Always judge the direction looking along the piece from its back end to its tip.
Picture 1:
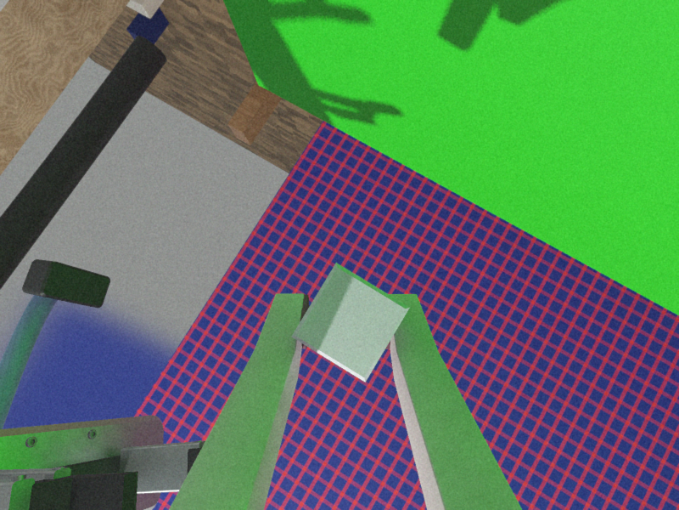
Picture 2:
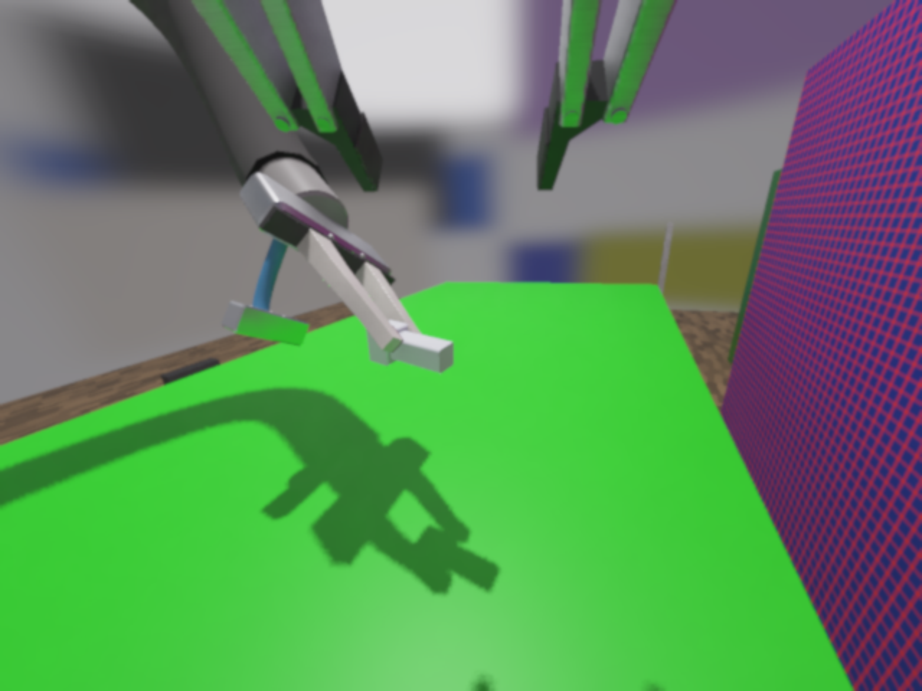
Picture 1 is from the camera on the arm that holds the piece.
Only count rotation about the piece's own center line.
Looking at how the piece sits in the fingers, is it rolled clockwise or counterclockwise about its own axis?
Clockwise

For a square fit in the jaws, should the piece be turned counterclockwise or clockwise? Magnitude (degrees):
31.0 degrees counterclockwise
